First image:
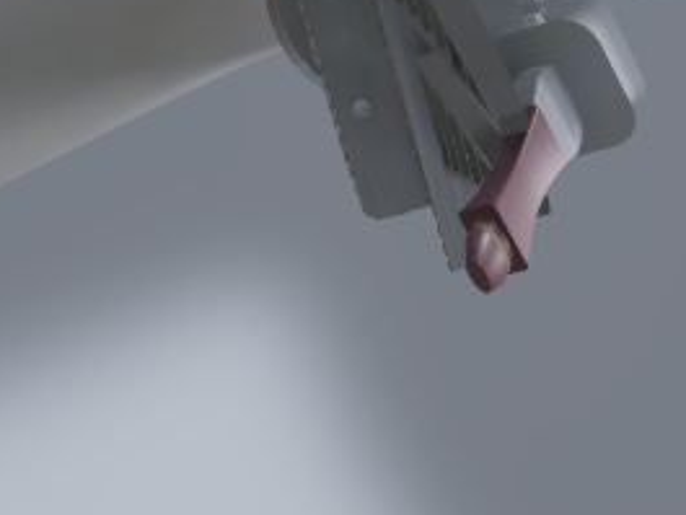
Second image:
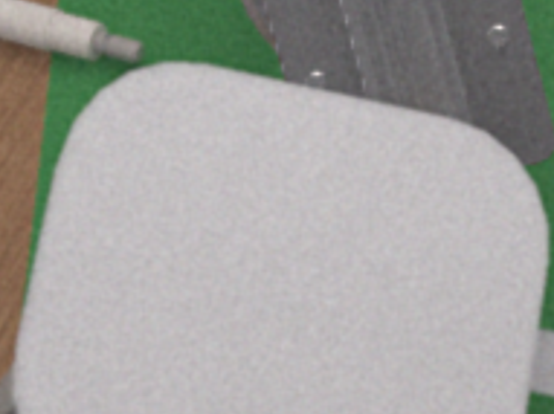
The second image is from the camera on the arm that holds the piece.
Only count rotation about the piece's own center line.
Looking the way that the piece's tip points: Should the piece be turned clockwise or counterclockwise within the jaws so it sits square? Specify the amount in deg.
11° counterclockwise
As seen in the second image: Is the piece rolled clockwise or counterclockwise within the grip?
clockwise
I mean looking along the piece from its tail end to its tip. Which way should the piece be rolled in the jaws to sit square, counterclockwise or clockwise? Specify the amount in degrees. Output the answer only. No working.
11° counterclockwise
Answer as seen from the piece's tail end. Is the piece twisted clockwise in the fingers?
yes
